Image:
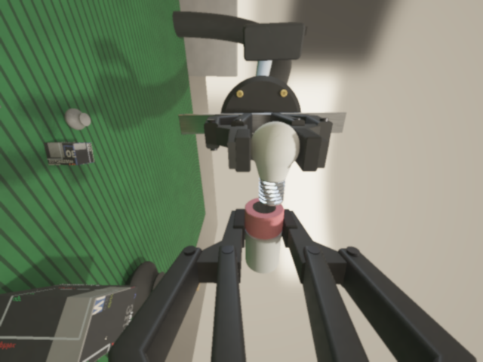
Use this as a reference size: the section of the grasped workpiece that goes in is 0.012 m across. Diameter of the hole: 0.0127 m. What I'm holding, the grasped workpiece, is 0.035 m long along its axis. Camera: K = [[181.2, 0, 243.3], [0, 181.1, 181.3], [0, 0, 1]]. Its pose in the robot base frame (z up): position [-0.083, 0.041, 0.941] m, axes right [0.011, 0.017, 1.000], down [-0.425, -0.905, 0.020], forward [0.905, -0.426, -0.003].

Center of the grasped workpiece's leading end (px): (271, 199)
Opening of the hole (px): (264, 206)
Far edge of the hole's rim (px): (264, 200)
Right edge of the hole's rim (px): (276, 207)
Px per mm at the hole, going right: 1.9
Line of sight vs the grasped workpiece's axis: 59°
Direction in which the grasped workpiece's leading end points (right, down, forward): [0.01, 0.90, 0.43]
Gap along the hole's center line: 9.7 mm
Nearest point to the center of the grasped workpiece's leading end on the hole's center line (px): (264, 190)
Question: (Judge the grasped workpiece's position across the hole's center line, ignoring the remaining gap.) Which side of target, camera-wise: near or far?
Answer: Near.
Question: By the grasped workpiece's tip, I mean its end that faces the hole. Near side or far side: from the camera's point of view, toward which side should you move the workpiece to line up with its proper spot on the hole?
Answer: Far side
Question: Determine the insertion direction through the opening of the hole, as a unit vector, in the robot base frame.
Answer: [0.00, -1.00, 0.03]
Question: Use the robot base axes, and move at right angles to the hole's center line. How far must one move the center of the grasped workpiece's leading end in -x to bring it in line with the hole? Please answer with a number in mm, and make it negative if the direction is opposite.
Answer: -8.8
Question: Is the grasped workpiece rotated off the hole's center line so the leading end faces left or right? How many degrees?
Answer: 0°
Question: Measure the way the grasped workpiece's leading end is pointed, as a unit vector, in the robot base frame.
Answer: [0.00, -1.00, 0.03]
